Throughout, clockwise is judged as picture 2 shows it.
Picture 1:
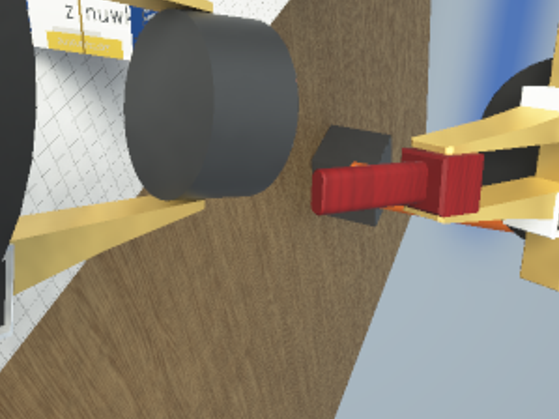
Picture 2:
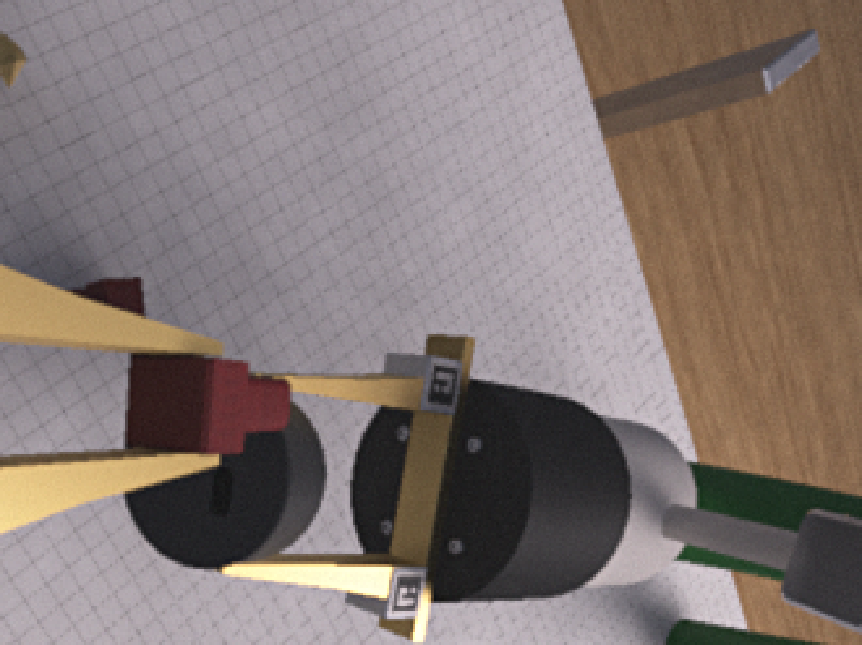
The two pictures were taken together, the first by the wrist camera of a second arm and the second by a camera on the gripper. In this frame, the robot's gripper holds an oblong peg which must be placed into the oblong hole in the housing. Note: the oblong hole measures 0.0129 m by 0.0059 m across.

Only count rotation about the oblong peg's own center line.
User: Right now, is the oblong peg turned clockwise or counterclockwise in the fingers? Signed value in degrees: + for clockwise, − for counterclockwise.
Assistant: 3
